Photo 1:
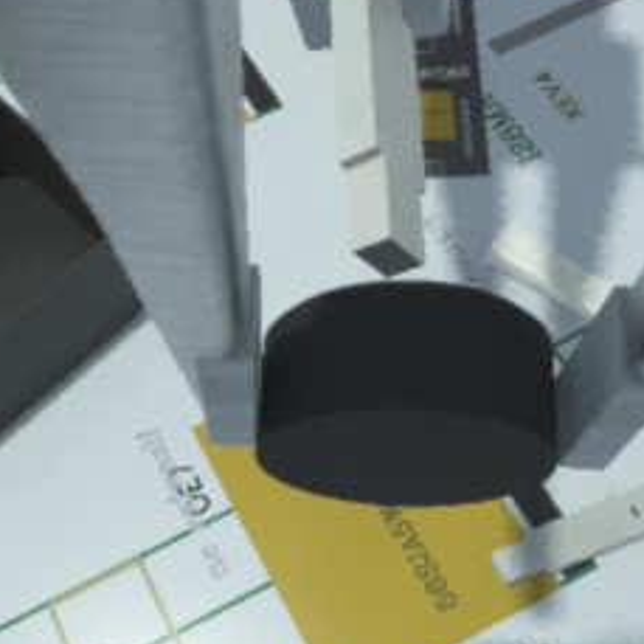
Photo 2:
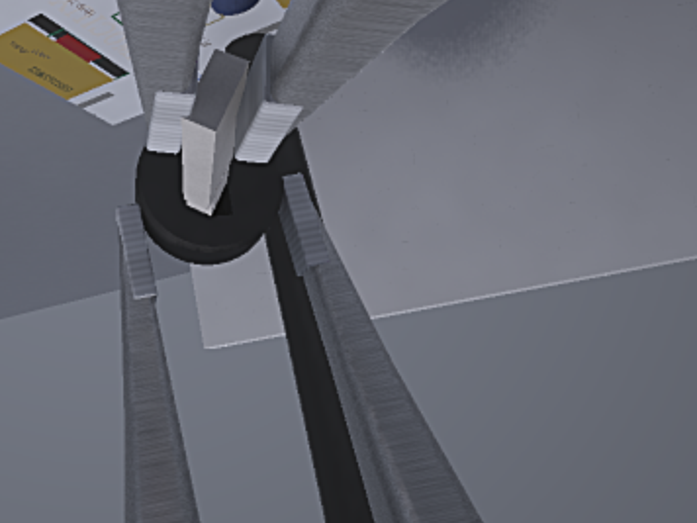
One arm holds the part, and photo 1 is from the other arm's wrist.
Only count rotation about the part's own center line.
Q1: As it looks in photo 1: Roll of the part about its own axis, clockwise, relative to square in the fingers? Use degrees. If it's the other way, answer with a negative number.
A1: -20.5

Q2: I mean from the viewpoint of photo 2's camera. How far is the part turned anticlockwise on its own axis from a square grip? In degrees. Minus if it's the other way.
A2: -20.5

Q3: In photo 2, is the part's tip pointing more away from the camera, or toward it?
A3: Away

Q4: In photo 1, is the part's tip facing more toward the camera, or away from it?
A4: Toward
